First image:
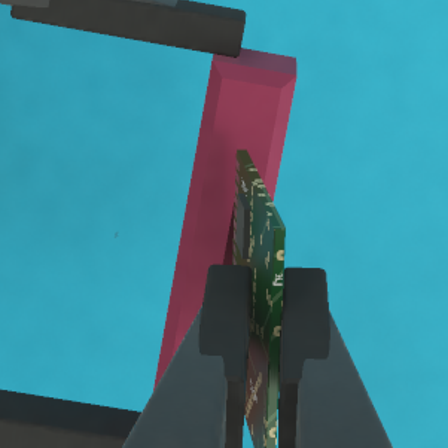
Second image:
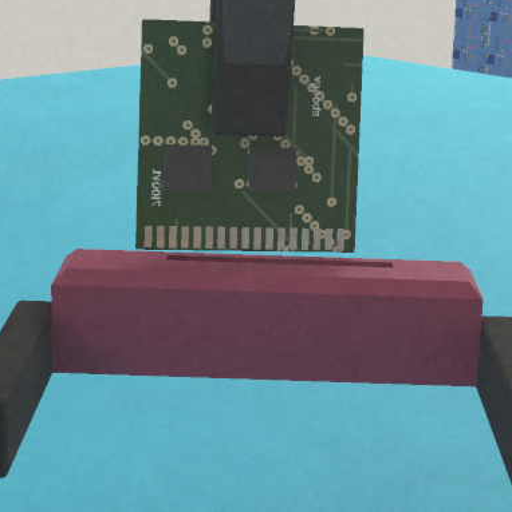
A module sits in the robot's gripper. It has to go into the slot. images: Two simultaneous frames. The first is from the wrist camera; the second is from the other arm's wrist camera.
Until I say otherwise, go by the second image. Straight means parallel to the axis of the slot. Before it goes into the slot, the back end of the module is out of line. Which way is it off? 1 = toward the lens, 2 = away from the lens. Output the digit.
2
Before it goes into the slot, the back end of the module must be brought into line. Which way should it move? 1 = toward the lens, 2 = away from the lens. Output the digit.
1
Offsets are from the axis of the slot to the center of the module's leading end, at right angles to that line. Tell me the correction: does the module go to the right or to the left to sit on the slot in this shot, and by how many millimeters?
To the right, 5.7 millimeters
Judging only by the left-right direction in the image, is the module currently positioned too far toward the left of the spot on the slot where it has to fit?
Yes
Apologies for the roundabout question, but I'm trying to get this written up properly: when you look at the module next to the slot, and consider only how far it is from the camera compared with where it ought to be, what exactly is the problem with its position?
It's too far from the camera
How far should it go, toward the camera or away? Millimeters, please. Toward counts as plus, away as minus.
+0.9 mm
